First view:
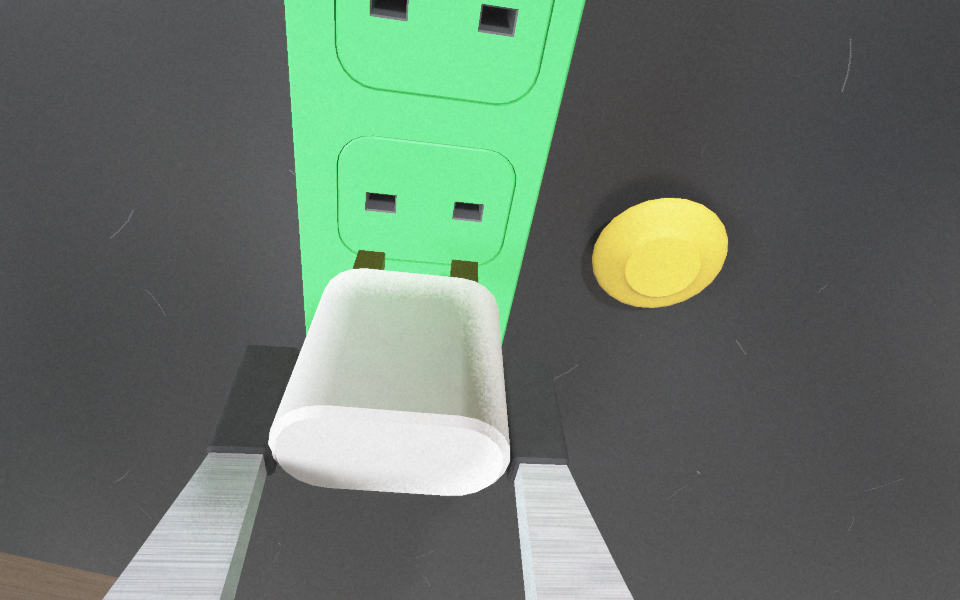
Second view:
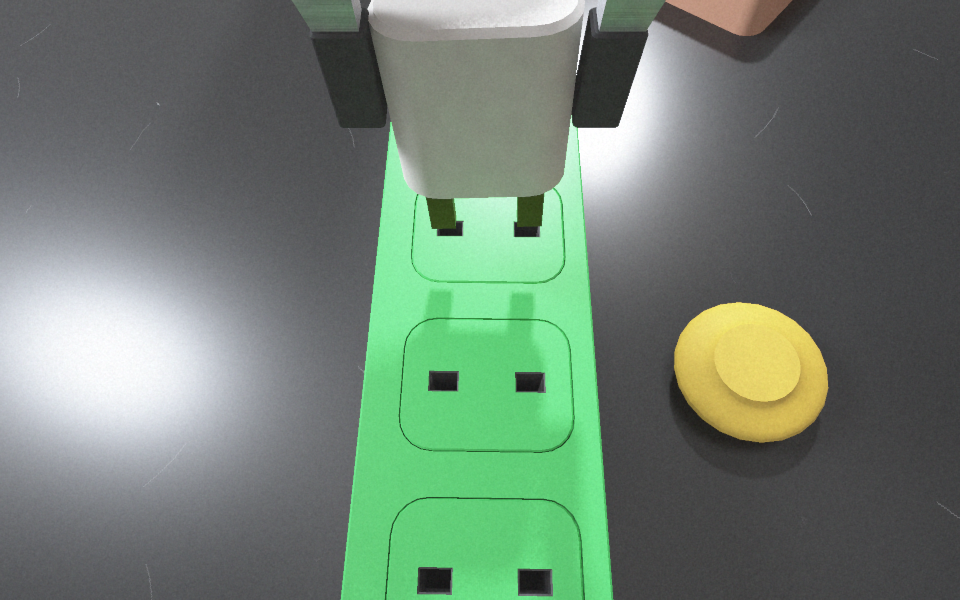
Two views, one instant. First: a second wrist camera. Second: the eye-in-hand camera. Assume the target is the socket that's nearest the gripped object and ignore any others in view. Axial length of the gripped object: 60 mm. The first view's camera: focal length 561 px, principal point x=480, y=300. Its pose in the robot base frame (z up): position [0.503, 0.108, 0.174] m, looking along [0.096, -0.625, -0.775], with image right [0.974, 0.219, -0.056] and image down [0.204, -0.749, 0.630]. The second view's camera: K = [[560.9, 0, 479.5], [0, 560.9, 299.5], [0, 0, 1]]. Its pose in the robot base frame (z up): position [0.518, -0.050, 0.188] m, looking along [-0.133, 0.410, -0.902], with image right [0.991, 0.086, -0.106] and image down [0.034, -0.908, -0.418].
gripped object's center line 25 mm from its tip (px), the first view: x=409, y=323

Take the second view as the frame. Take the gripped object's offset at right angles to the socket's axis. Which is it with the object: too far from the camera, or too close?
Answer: Too close to the camera, 7 mm.
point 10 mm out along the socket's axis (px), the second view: x=488, y=209
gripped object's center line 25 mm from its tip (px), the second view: x=482, y=151
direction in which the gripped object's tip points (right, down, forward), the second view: [0.04, 0.51, 0.86]
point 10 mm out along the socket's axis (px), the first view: x=423, y=229
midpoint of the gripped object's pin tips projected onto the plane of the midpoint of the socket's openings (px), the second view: x=486, y=249

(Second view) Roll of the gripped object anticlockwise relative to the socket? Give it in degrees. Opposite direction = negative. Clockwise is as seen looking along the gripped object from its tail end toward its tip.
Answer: +1

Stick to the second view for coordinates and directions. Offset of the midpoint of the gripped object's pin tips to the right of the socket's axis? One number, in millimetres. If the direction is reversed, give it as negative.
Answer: -1

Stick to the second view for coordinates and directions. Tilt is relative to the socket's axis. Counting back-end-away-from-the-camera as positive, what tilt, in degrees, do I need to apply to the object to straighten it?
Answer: -6 degrees
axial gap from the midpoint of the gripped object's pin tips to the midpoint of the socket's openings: 14 mm
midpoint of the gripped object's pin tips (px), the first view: x=418, y=262
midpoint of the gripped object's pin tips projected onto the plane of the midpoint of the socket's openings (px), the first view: x=420, y=230
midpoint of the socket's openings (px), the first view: x=424, y=207
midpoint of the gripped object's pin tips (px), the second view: x=486, y=222
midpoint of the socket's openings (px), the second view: x=488, y=228
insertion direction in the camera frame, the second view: [0.00, 0.42, 0.91]
